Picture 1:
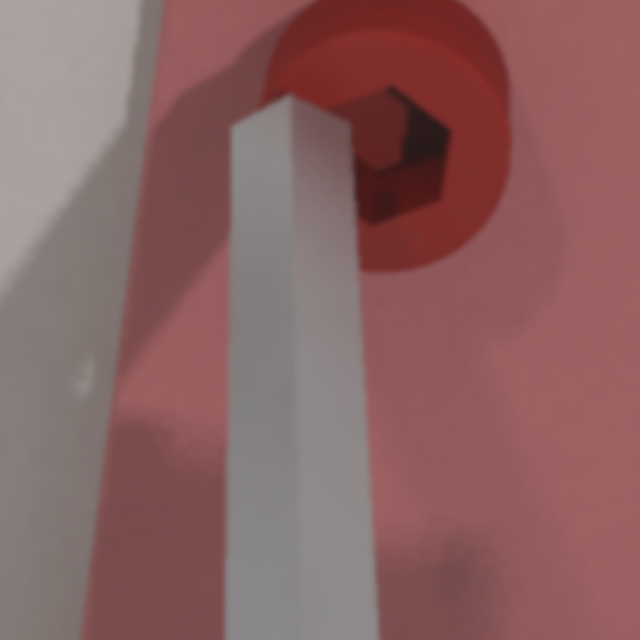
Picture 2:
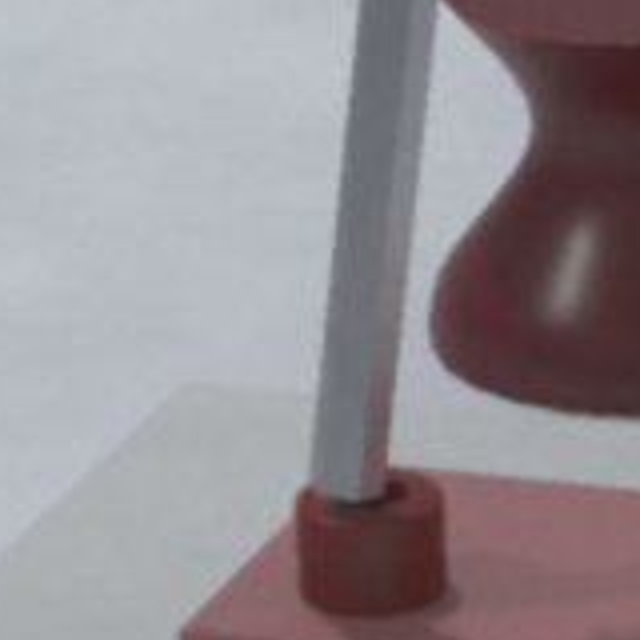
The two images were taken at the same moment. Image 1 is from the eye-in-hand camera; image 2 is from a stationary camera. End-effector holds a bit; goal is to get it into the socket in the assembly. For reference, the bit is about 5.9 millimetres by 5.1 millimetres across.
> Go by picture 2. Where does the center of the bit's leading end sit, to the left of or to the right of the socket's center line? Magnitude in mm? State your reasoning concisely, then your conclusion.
Tip at x=345, y=490, socket at x=368, y=493
Gap along the axis ≈ 1.8 mm
Pushed straight in, it lands at x=346, y=512
Its miss has a component of 23.3 px to the left
Scale that way ≈ 13.1 px/mm
Offset = 23.3 / 13.1 = 1.8 mm
Answer: left, 1.8 mm
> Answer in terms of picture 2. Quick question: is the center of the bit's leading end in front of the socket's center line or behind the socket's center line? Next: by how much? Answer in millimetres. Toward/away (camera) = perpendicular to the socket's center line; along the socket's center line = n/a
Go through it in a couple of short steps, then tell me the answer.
Picture 2: tip at x=345, y=490, socket at x=368, y=493
Picture 1: tip at x=291, y=151, socket at x=381, y=156
Let g be the gap along the axis, d the offset away from picture 2's camera, and s the offset to the right in picture 2
s ≈ -1.8 mm
In picture 2 it looks 0.3 mm out along the axis: 0.92 g + 0.39 d = 0.3
In picture 1 it looks -3.9 mm across the axis (right is positive): 0.94 d + 0.34 s = -3.9
Solving: g = 1.8 mm, d = -3.5 mm
Answer: in front, 3.5 mm
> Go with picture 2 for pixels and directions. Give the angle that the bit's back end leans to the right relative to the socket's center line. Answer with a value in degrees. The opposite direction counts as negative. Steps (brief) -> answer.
Tip at x=345, y=490
30 mm back along its center line: x=386, y=117
If it were straight, that would be at x=327, y=121
The difference has a component of 59.0 px to the right
At about 13.59 px/mm, that's 59.0 / 13.59 = 4.3 mm
Its back end leans asin(4.3 / 30) = 8° that way, so its tip points to the left
Answer: 8
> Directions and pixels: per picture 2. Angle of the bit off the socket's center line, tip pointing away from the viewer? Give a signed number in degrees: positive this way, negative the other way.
-2
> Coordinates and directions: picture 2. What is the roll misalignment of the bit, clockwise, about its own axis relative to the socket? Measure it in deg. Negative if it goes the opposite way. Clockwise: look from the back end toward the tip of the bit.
-9
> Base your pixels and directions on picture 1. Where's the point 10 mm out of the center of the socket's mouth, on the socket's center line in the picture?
x=372, y=240
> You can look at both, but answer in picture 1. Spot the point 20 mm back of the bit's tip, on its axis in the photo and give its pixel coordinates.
x=296, y=396
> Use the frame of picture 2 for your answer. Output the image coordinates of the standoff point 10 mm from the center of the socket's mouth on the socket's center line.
x=363, y=374
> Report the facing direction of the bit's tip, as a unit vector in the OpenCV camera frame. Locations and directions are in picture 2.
[-0.03, 0.92, 0.38]
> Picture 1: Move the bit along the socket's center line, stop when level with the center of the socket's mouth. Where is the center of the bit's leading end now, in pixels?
x=294, y=136
